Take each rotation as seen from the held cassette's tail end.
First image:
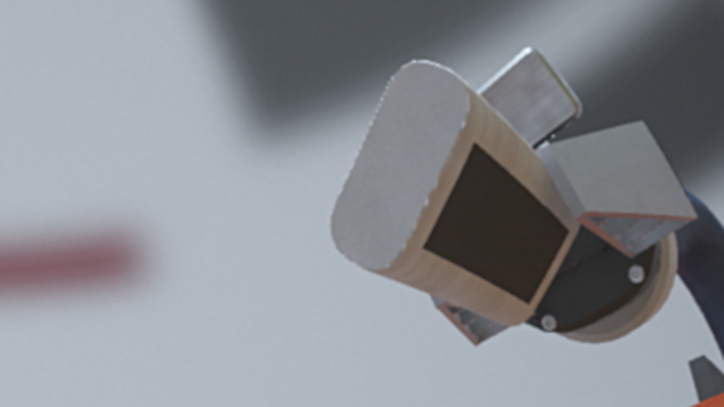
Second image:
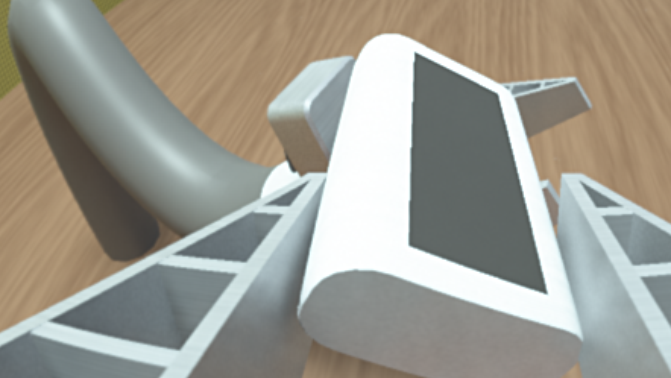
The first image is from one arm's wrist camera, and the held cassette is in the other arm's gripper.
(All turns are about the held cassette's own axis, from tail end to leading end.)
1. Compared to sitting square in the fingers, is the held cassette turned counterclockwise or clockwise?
clockwise
